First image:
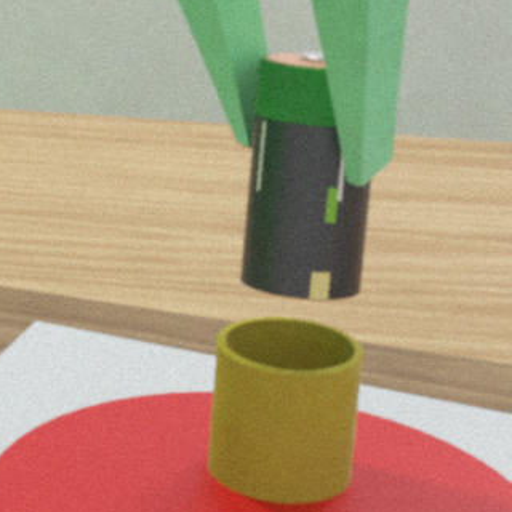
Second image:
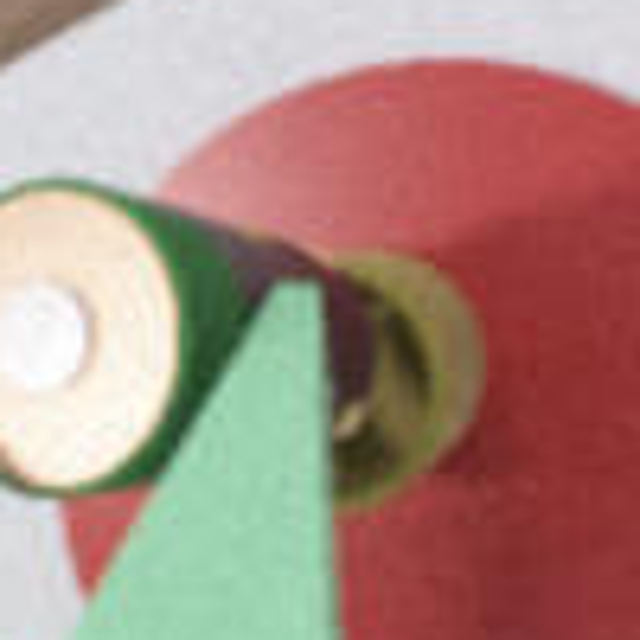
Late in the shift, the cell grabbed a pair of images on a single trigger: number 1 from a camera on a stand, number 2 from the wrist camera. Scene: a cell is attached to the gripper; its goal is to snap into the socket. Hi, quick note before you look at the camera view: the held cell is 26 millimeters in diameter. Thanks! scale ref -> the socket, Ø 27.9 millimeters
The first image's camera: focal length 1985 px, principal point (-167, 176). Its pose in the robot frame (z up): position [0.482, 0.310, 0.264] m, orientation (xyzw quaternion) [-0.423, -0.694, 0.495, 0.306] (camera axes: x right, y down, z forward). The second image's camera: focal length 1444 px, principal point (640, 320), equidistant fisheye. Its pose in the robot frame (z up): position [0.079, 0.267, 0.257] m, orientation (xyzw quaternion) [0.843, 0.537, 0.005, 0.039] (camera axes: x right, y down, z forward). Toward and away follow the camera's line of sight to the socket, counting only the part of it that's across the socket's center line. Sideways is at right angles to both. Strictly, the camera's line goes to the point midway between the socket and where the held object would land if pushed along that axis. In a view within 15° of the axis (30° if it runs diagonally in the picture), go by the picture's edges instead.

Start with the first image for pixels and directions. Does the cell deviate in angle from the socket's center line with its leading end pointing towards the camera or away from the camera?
towards

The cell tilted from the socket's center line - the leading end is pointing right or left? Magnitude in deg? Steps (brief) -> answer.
Leading end at (299, 286)
50 mm back along its center line: (321, 60)
If it were straight, that would be at (319, 67)
The difference has a component of 1.7 px right
At about 4.81 px/mm, that's 1.7 / 4.81 = 0.4 mm
Its back end leans asin(0.4 / 50) = 0° that way
Answer: 0 degrees

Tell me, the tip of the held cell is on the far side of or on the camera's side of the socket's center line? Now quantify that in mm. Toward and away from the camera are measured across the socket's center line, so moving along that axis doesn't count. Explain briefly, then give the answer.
The first image: leading end at (299, 286), socket at (289, 344)
The second image: leading end at (269, 354), socket at (318, 388)
Let g be the gap along the axis, d the offset away from the first image's camera, and s the offset to the right in the first image
s ≈ 1.1 mm
In the first image it looks 12.8 mm out along the axis: 0.92 g + 0.39 d = 12.8
In the second image it looks -5.8 mm across the axis (down is positive): -0.97 d - 0.22 s = -5.8
Solving: g = 11.5 mm, d = 5.7 mm
Answer: far side, 5.7 mm
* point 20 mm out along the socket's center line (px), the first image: (297, 259)
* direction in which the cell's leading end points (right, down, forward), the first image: [-0.05, 0.98, 0.19]
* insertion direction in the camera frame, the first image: [-0.01, 0.95, 0.32]
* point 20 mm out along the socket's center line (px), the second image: (271, 410)
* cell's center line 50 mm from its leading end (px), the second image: (45, 337)
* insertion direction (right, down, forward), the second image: [0.03, -0.07, 1.00]
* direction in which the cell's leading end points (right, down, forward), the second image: [0.12, 0.05, 0.99]
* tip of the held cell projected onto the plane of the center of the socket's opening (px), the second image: (296, 345)
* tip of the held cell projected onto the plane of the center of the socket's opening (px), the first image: (295, 334)
